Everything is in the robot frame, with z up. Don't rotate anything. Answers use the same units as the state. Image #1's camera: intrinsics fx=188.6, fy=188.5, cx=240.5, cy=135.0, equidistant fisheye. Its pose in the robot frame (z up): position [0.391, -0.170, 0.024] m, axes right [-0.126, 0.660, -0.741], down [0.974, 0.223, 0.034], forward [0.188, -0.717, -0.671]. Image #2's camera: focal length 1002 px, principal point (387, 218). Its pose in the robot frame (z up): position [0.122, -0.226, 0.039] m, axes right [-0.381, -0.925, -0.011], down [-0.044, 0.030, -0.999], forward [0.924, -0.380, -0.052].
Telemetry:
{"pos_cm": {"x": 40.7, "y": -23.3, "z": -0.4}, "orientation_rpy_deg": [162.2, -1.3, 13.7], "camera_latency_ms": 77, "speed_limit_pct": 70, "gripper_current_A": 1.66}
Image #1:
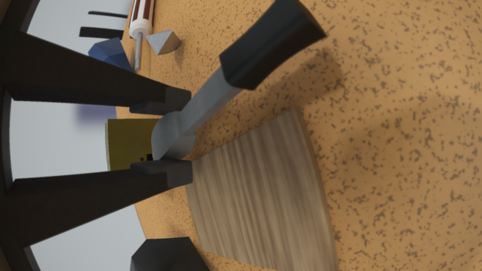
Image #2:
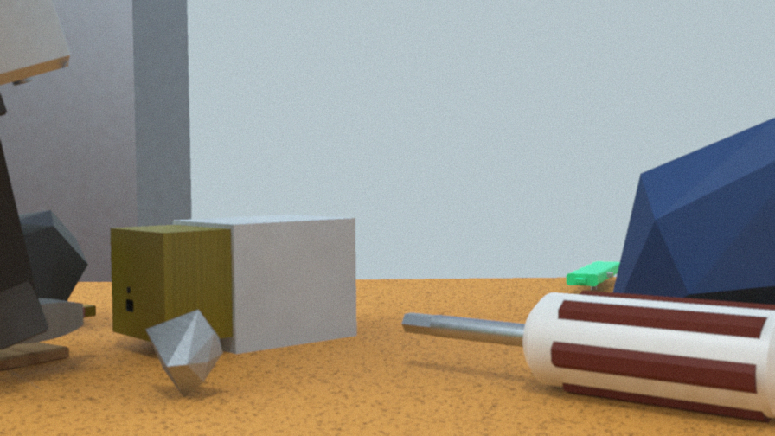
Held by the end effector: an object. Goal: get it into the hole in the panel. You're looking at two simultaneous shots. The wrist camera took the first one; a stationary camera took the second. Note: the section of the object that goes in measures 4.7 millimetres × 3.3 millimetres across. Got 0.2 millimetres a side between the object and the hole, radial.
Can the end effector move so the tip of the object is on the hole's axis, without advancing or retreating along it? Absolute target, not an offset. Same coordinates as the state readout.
{"x": 40.8, "y": -23.3, "z": -0.4}
